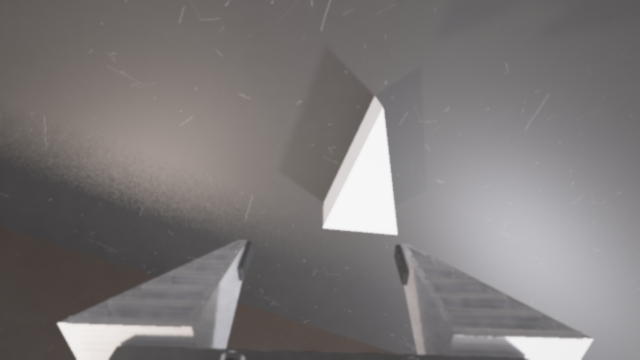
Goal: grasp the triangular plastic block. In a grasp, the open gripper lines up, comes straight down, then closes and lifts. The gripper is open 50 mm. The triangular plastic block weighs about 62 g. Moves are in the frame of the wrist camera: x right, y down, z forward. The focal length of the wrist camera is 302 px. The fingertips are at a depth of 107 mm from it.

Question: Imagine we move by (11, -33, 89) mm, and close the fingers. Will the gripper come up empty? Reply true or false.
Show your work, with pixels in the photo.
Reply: Open fingertips: (299, 165) and (376, 167)
Their height above the table: 22 mm
Way in: a finger hits the triangular plastic block at (381, 177).
Answer: true
